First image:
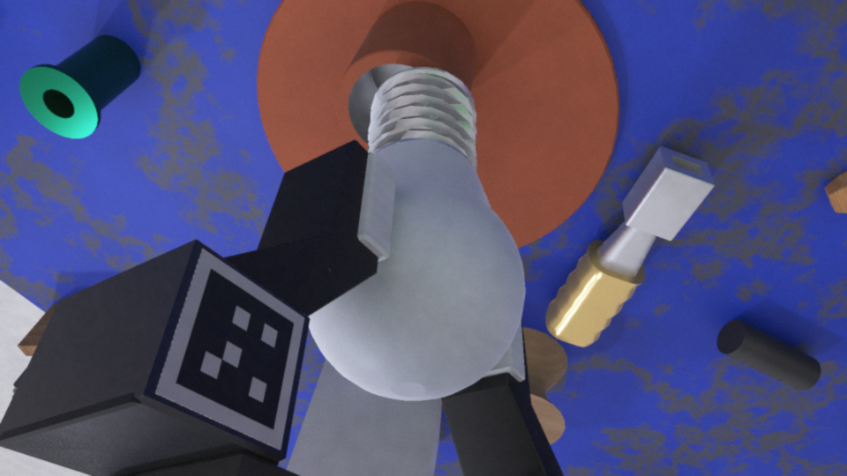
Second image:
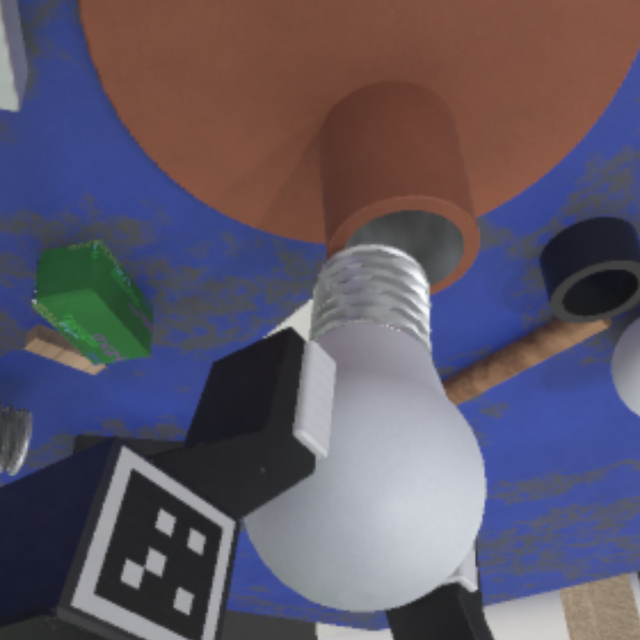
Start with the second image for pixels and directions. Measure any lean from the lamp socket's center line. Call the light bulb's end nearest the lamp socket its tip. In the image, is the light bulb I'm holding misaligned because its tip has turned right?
Yes
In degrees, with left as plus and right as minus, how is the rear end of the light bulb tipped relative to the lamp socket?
+5.7°
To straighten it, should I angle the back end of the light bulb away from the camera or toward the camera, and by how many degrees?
Away from the camera, 12.6 degrees
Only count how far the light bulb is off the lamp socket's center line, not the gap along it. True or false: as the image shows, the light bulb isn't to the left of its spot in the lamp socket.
False
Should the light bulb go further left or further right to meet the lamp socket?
right
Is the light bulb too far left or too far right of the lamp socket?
left
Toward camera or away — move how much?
4.0 mm toward the camera.
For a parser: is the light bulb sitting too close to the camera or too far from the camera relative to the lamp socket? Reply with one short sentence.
It is too far from the camera.
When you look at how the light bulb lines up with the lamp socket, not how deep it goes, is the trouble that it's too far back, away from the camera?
Yes
